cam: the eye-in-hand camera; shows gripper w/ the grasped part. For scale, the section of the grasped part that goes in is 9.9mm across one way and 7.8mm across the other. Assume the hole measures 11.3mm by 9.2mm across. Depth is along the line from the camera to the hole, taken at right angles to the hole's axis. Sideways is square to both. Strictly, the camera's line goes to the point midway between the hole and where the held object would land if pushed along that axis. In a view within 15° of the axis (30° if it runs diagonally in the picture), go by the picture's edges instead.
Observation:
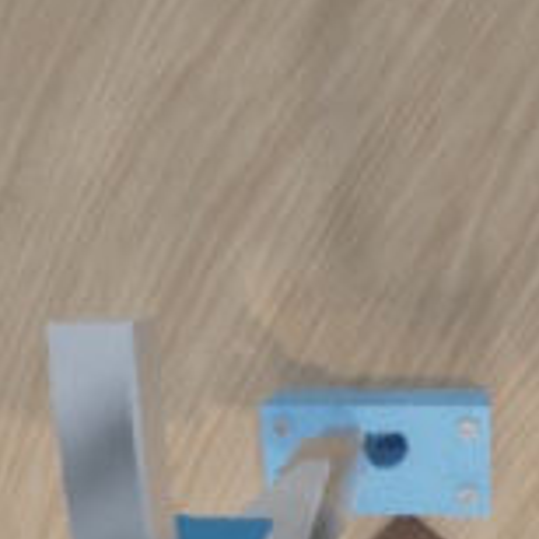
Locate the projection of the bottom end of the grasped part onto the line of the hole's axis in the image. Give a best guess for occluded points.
(381, 454)
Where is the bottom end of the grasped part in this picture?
(343, 435)
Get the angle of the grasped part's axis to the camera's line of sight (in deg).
24°
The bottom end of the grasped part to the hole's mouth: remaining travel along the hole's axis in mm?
Can't tell exactly from this far: probably 3 to 24 mm. A closer look would settle it.
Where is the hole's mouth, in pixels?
(384, 446)
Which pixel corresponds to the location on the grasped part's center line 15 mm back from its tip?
(330, 460)
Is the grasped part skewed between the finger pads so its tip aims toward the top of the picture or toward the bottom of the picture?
Up
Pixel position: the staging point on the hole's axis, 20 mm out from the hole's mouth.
(375, 472)
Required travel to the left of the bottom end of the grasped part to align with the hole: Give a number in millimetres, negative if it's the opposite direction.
-10.2
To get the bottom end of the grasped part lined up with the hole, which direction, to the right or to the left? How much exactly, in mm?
Right, 10.2 mm
